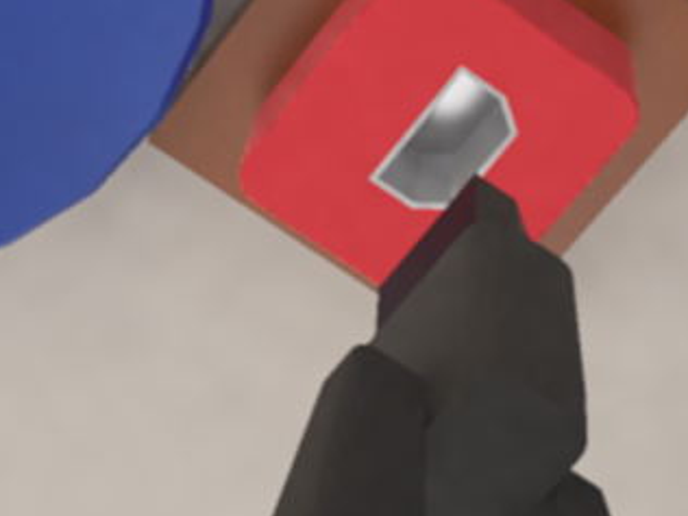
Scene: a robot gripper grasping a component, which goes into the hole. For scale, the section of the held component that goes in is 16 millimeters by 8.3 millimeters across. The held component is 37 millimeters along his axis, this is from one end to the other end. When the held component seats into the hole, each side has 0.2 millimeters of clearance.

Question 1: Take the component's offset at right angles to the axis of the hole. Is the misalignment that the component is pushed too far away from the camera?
No
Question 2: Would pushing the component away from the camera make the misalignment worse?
No
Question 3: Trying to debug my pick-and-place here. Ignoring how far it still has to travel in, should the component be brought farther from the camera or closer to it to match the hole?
Farther
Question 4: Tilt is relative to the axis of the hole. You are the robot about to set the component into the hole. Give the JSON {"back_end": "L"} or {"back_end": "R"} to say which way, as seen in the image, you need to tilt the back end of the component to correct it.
{"back_end": "L"}
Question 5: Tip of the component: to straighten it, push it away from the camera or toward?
Away
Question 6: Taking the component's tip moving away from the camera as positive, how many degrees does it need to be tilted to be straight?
2°
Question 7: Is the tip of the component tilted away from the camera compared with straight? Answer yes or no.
no
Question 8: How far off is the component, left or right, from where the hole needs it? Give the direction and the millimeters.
1.9 mm right
